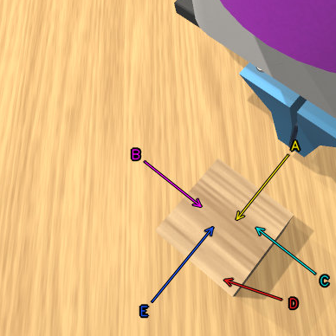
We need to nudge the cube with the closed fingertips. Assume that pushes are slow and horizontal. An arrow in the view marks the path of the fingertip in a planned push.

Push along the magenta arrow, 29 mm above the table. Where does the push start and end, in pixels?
From [144, 161] to [200, 206]

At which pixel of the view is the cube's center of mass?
[227, 231]

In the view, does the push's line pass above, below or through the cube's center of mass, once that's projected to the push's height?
Through it

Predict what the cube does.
It slides along with almost no turn.
